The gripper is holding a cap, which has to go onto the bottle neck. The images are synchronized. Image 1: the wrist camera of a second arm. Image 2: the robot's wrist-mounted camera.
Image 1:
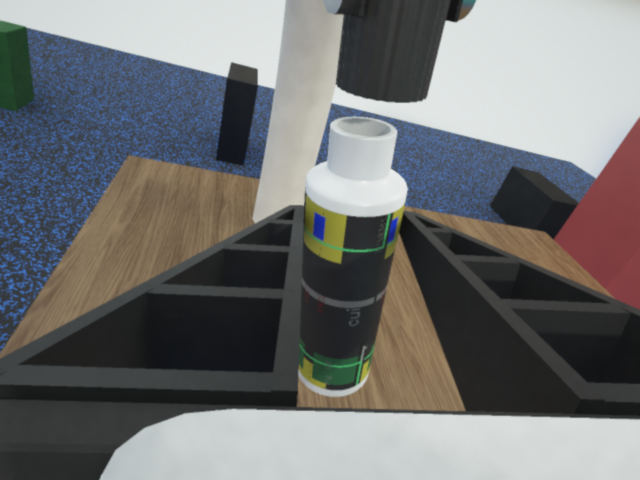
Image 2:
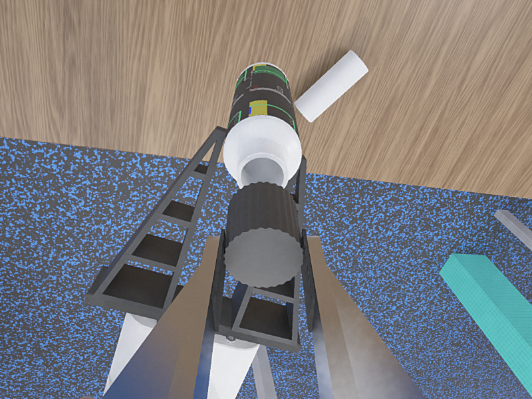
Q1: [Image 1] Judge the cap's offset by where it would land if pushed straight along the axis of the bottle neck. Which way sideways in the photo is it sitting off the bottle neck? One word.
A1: right
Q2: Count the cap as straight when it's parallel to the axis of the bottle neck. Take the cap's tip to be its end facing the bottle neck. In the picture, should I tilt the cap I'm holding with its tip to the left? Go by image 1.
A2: No
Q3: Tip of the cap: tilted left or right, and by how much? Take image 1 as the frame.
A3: Left by 2°
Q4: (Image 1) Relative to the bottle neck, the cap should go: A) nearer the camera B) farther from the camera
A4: B
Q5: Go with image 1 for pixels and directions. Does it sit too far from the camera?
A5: No.
